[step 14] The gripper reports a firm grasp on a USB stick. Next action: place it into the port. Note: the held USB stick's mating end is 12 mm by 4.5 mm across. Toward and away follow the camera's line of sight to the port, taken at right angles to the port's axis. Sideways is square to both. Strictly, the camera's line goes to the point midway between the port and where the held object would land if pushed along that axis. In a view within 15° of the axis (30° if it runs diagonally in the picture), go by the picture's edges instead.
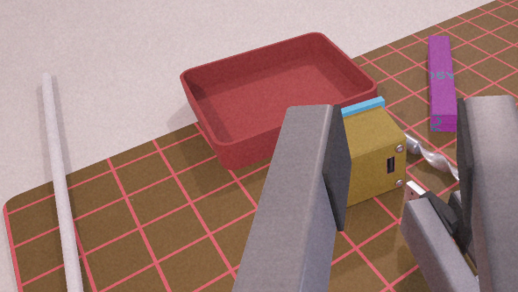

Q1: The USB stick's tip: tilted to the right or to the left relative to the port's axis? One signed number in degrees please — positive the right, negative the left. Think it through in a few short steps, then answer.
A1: Tip at (407, 189)
30 mm back along its center line: (446, 222)
If it were straight, that would be at (436, 228)
The difference has a component of 12.3 px to the right
At about 1.95 px/mm, that's 12.3 / 1.95 = 6.3 mm
Its tail end leans asin(6.3 / 30) = 12° that way, so its tip points to the left
Answer: -12
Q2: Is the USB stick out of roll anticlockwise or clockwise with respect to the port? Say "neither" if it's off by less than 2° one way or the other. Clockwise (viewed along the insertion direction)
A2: Clockwise
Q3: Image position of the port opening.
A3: (390, 165)
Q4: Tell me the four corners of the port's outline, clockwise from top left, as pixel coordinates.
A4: (387, 159), (394, 156), (394, 171), (387, 173)
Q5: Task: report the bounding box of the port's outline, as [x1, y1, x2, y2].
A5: [387, 156, 394, 173]
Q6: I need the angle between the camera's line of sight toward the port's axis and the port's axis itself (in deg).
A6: 51°
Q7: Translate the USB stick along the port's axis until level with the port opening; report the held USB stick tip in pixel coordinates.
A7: (390, 166)
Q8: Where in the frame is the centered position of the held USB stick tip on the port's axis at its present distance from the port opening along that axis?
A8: (407, 188)
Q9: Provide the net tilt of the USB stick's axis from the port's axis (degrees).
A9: 13°
